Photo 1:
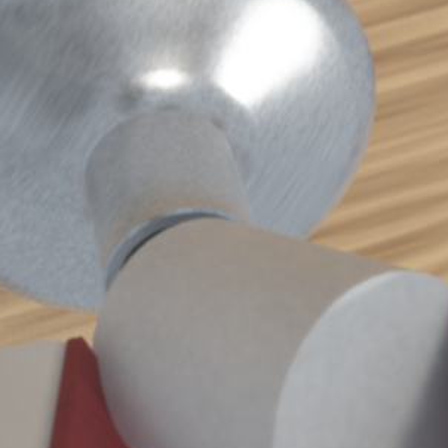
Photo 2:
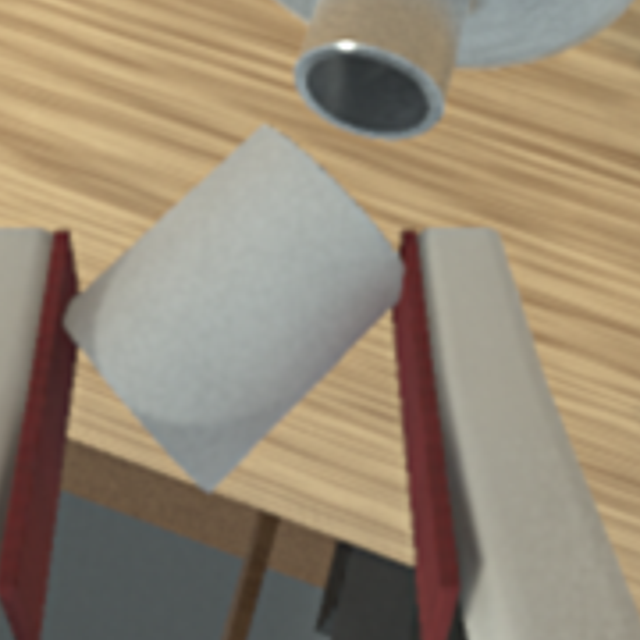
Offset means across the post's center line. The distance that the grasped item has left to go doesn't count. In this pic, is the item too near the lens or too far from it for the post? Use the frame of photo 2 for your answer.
Too far
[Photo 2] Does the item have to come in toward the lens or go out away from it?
in
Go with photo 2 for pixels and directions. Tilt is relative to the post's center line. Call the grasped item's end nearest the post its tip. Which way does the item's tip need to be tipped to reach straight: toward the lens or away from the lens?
Away from the lens, by 18.9°.
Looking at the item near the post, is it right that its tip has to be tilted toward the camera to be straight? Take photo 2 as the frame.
No
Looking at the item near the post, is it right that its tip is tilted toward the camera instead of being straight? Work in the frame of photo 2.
Yes
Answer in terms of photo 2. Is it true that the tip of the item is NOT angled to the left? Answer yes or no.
yes
